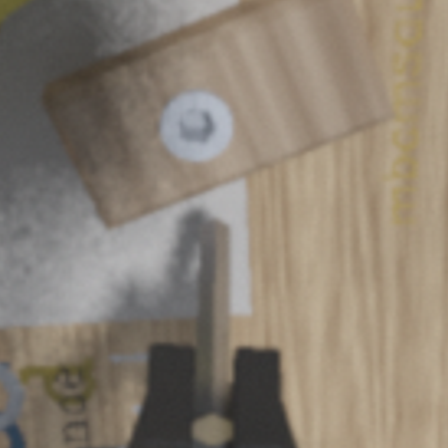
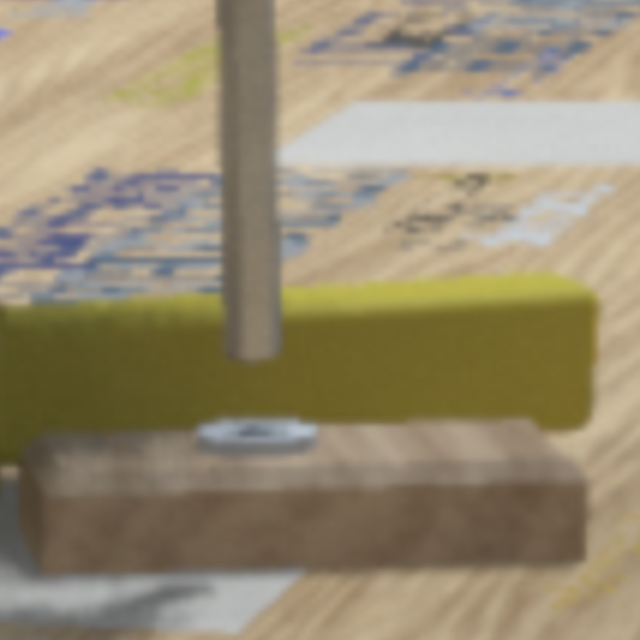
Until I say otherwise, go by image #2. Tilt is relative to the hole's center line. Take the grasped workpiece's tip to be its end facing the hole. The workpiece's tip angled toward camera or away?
away
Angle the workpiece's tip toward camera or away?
toward
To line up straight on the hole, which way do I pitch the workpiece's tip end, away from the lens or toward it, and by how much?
Toward the lens, 6.3°
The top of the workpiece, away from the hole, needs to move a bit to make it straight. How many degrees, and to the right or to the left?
3.6° to the right
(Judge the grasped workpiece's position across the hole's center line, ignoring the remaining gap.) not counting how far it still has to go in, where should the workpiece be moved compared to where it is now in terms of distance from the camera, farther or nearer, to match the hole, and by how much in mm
farther, 13.9 mm
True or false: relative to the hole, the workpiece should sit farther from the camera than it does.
True
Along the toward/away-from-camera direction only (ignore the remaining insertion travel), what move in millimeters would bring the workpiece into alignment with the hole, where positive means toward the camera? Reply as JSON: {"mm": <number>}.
{"mm": -13.9}
